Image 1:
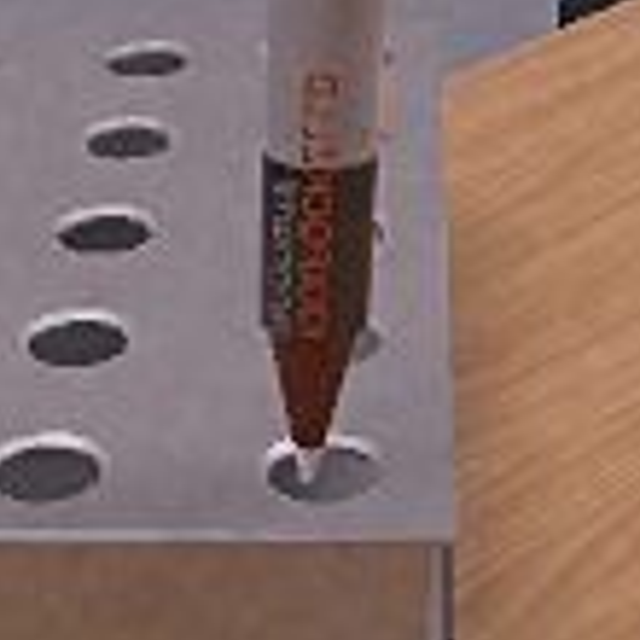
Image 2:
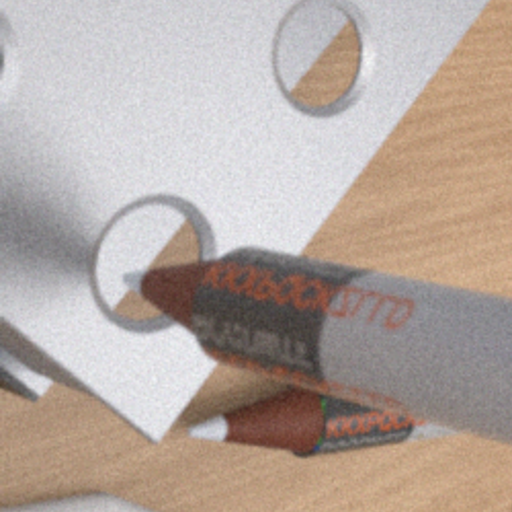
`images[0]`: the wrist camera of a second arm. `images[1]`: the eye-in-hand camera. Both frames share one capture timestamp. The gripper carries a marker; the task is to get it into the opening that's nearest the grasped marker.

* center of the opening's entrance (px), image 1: (323, 468)
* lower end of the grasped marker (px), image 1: (307, 481)
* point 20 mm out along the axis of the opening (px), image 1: (323, 339)
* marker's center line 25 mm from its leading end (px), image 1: (313, 314)
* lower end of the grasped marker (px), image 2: (126, 278)
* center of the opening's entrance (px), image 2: (155, 263)
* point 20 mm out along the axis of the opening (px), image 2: (240, 287)
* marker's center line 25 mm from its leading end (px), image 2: (244, 306)
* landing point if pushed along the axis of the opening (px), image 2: (125, 277)
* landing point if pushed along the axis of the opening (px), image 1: (307, 482)

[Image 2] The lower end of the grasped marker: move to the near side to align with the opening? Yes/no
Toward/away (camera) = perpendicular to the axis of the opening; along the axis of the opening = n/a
no

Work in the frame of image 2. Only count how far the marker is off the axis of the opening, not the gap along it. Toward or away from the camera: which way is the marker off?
Toward the camera

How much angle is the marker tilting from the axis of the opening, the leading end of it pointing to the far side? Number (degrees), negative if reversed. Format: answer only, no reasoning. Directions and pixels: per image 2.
-3.1

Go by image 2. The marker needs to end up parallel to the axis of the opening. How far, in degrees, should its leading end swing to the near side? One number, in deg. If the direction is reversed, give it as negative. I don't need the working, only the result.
-3.1

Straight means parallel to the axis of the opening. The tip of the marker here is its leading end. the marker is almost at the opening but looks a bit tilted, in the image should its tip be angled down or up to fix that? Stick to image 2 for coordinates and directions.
its tip should be angled up.

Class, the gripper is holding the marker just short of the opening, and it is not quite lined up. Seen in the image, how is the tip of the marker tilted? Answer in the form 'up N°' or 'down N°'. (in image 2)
down 1.7°

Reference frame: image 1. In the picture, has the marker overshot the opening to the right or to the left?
It has overshot to the left.

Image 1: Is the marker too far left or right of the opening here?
left
